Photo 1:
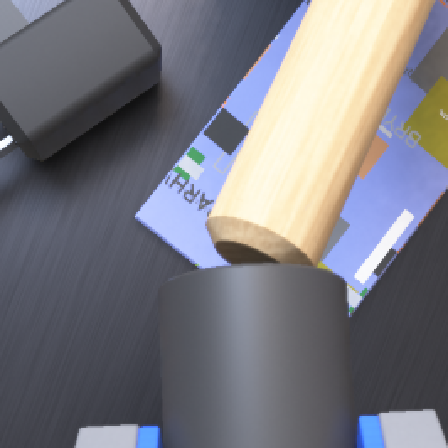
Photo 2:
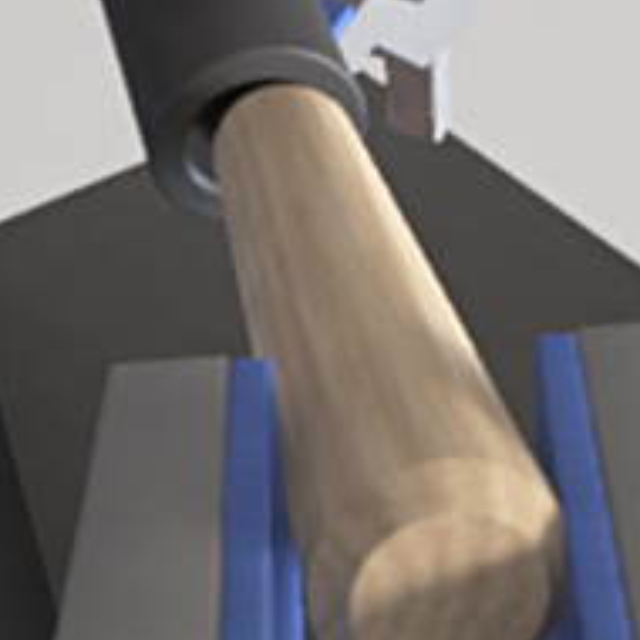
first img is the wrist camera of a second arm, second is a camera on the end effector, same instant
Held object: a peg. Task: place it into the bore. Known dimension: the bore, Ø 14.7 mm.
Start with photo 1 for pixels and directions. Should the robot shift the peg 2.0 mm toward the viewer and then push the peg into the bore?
No. That move goes the wrong way. Tilt the peg's back end 26° to the left and 5° toward the viewer, pivoting on its tip. Move the peg 2.0 mm away from the viewer. Then push it straight in.
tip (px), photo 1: [253, 263]
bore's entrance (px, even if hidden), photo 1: [253, 287]
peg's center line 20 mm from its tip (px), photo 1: [317, 124]
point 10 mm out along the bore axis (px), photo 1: [249, 208]
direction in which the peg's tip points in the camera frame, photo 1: [-0.39, 0.90, -0.18]
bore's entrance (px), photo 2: [259, 139]
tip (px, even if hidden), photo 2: [283, 149]
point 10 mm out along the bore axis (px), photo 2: [283, 204]
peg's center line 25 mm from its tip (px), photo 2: [311, 224]
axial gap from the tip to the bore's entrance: 2.5 mm
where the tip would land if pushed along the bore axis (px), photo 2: [278, 134]
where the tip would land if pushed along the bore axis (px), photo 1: [254, 283]
